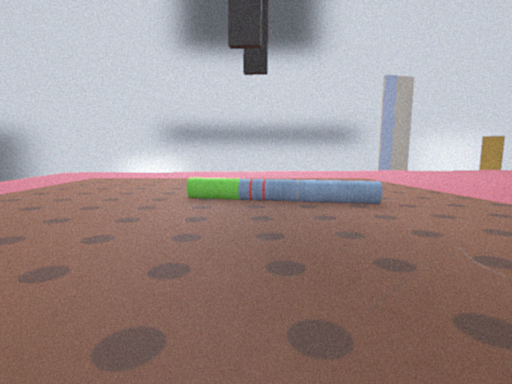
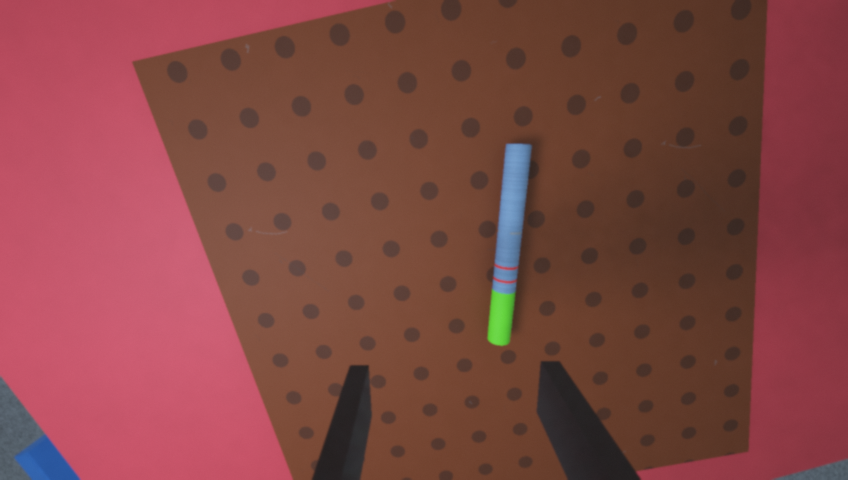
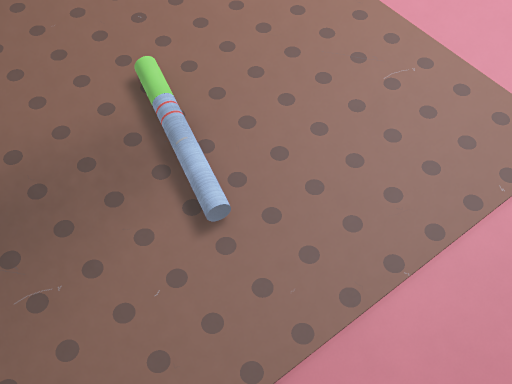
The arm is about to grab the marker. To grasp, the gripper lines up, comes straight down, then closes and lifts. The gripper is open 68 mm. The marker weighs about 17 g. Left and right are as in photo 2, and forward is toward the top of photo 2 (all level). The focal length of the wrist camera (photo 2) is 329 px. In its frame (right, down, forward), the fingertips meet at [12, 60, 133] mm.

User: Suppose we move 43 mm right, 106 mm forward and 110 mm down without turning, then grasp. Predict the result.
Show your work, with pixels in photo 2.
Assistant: Open fingertips: [453, 134] and [557, 133]
Their height above the table: 3 mm
Way in: clear.
The fingers overlap it by 13 mm from their tips.
Width at the pads: 15 mm
Once gripped, the pads press on it head-on.
Weight: about 17 g
Center of mass: [507, 249], 69 mm horizontally from the middle of where it's gripped
The pads can hold that.
Answer: It's held firmly, and lifts cleanly.

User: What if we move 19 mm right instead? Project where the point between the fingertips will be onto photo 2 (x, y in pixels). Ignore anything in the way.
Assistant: [500, 387]

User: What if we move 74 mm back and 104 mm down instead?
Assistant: [438, 379]

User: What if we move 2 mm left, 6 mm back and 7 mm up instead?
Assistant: [450, 414]

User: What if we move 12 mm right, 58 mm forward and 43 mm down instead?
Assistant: [473, 227]

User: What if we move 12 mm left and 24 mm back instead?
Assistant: [424, 437]

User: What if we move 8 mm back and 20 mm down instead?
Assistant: [449, 373]

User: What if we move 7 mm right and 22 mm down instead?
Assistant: [464, 356]

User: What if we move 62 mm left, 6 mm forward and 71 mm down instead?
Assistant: [341, 301]
